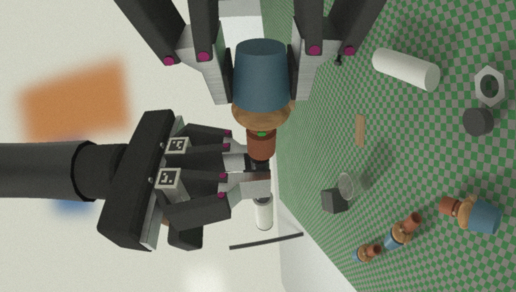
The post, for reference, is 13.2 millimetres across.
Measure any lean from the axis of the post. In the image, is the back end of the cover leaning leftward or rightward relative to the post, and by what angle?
Rightward, 2°

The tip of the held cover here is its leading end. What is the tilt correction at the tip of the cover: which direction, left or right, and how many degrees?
Right, 2°

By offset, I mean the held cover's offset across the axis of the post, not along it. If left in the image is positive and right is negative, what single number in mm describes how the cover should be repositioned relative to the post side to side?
+1.4 mm

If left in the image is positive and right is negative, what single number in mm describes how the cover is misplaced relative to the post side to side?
-1.4 mm

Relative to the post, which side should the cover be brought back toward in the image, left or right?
Left
